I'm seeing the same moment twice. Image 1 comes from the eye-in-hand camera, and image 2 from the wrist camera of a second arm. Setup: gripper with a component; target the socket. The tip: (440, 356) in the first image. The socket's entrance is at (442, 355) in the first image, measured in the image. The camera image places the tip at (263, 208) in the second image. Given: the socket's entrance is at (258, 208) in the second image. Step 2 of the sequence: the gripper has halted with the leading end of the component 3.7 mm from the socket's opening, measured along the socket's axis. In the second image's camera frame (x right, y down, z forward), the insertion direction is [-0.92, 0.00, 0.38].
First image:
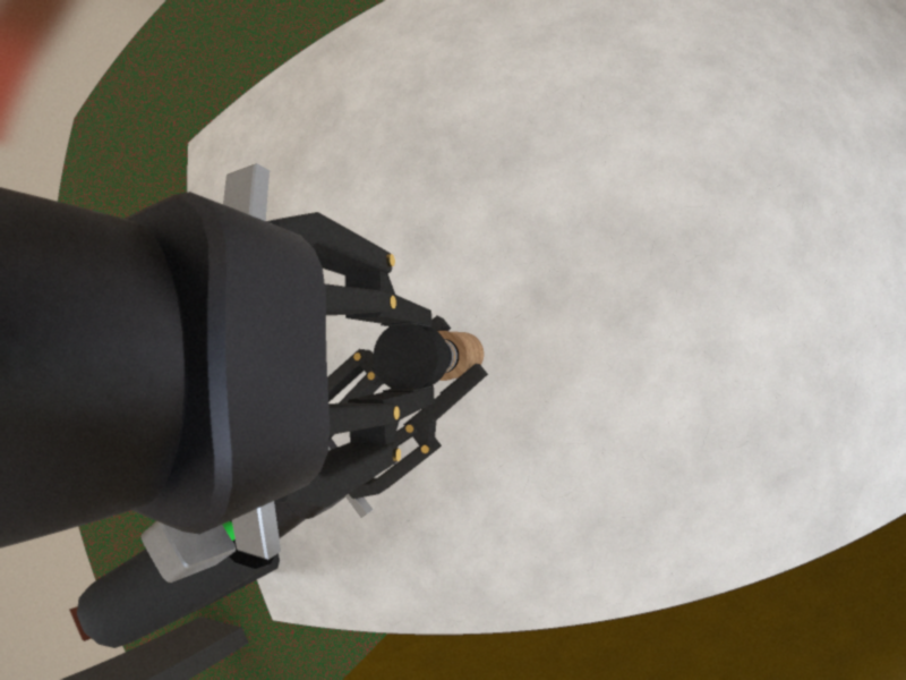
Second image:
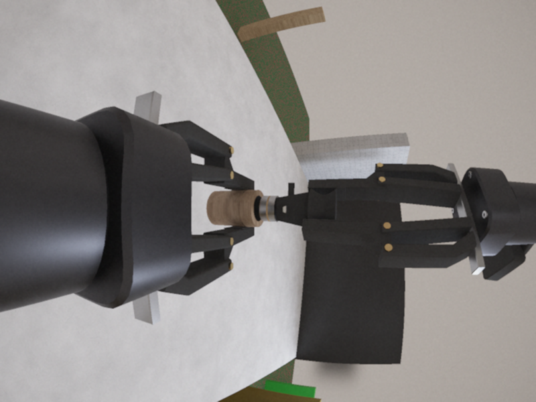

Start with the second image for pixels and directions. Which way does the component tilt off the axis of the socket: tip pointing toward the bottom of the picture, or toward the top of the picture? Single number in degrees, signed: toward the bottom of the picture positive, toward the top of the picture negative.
-1
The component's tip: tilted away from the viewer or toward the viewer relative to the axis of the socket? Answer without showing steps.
Toward
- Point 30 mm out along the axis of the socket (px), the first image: (421, 358)
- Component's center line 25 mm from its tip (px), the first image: (425, 356)
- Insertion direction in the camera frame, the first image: [0.34, -0.01, 0.94]
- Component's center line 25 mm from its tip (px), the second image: (296, 209)
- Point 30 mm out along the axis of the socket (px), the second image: (298, 208)
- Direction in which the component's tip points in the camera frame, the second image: [-0.95, -0.02, 0.32]
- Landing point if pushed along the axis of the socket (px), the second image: (258, 208)
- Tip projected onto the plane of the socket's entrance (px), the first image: (442, 355)
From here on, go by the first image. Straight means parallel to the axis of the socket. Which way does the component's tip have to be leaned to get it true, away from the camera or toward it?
Toward
